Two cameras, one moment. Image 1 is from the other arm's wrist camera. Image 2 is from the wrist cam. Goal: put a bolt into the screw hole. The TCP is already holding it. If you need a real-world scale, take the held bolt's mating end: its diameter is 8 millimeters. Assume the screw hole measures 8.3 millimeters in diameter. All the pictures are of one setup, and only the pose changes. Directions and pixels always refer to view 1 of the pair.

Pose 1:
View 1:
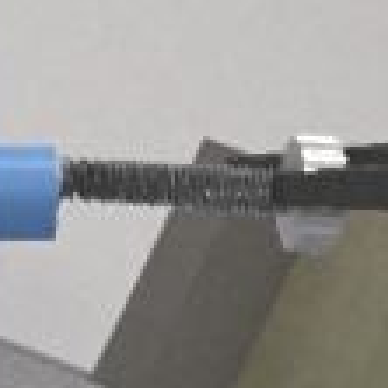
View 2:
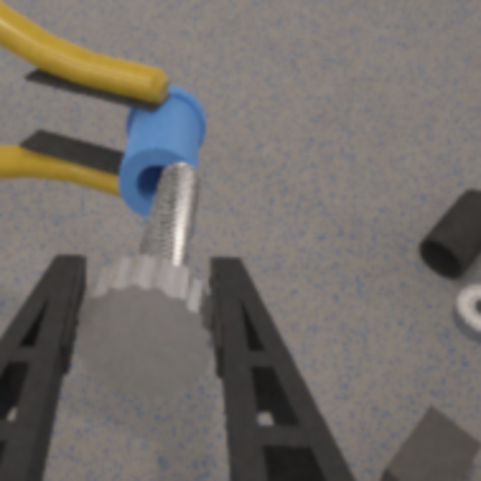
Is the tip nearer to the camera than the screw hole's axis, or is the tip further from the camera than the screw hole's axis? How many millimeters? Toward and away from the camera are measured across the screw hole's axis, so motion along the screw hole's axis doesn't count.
Further, 4.4 mm
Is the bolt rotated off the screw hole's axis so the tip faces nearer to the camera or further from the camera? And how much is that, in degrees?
Further, 4°
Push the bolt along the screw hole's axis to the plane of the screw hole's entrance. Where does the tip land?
(50, 178)

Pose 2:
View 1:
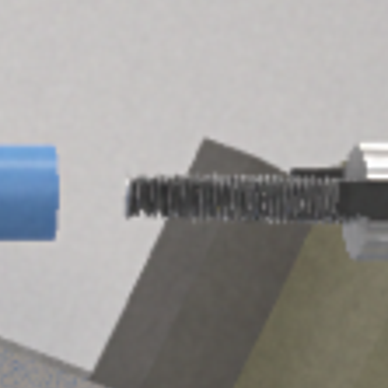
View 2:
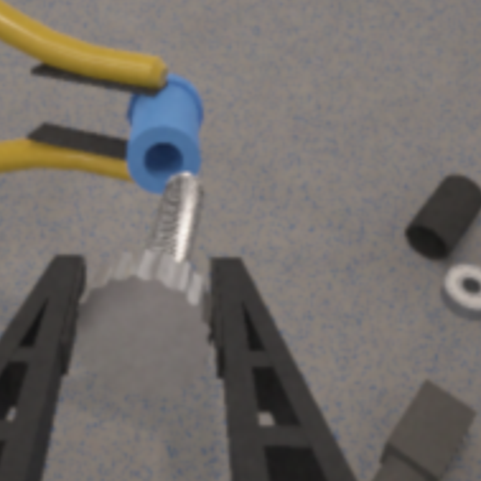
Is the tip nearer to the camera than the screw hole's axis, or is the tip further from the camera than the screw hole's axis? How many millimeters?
Further, 4.4 mm
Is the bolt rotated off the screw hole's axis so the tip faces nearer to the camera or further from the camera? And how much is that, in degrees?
Further, 8°
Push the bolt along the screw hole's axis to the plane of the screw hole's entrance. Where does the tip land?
(50, 195)

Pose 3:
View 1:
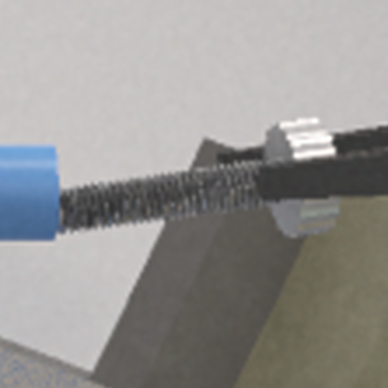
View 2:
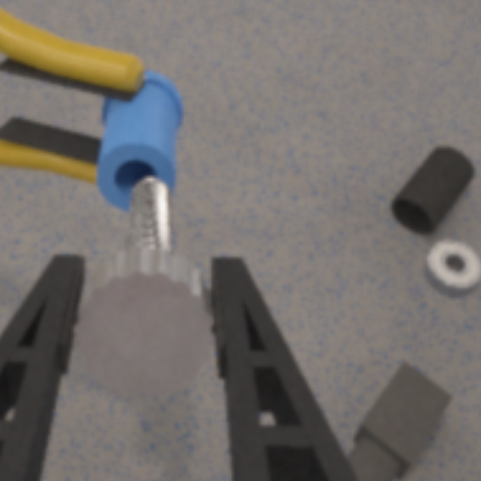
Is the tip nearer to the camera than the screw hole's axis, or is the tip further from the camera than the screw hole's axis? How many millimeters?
Further, 3.4 mm
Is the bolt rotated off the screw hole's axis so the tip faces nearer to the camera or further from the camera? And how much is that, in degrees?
Further, 1°
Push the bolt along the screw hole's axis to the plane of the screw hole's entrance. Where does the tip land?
(51, 212)

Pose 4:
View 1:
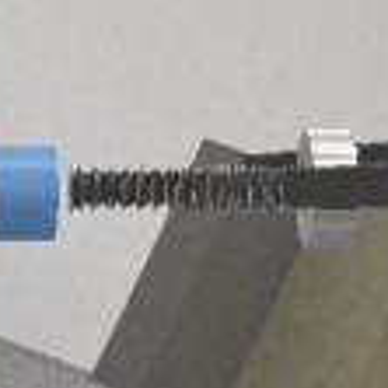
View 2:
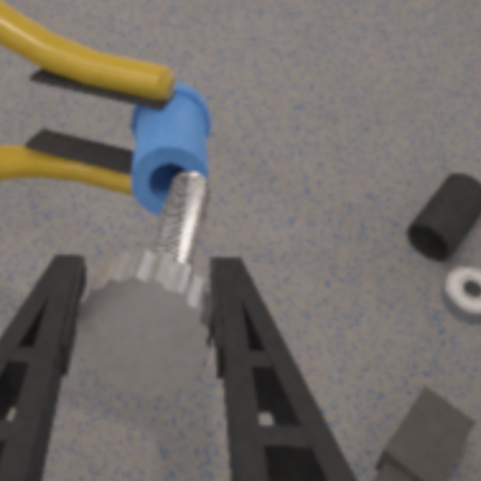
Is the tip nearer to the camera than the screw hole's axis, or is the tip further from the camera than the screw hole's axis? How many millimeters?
Further, 4.2 mm
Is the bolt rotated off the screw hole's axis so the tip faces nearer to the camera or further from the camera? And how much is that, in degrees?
Further, 10°
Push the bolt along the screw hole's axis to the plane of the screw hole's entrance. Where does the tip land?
(50, 188)

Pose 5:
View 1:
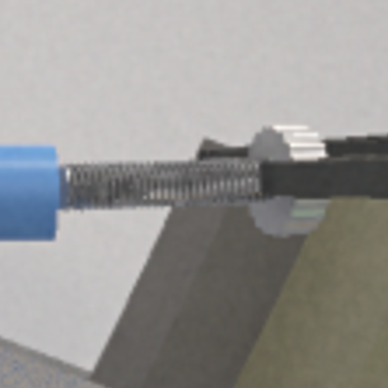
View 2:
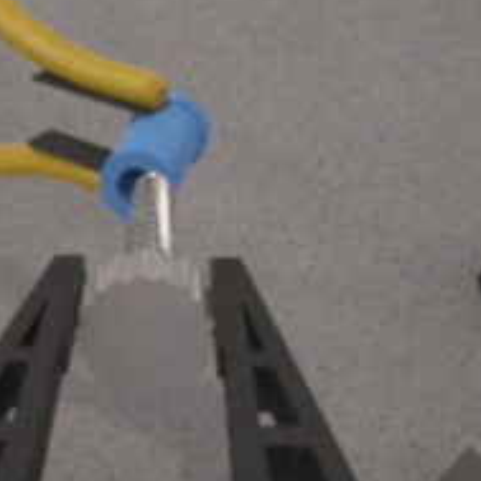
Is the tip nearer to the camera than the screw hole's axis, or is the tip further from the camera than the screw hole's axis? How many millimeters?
Further, 3.8 mm
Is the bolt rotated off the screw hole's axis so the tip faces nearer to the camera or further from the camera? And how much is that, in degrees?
Nearer, 11°
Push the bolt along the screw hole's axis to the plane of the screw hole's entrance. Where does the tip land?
(50, 187)

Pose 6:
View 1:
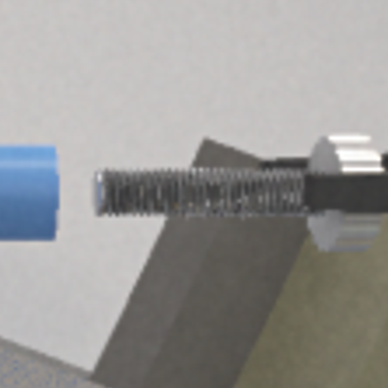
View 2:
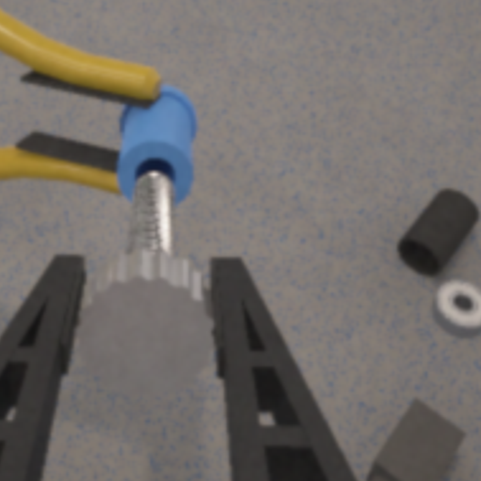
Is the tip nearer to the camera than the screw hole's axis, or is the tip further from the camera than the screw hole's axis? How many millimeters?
0.0 mm
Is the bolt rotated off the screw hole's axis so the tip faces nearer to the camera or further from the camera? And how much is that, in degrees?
0°
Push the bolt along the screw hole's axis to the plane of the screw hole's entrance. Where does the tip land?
(53, 192)
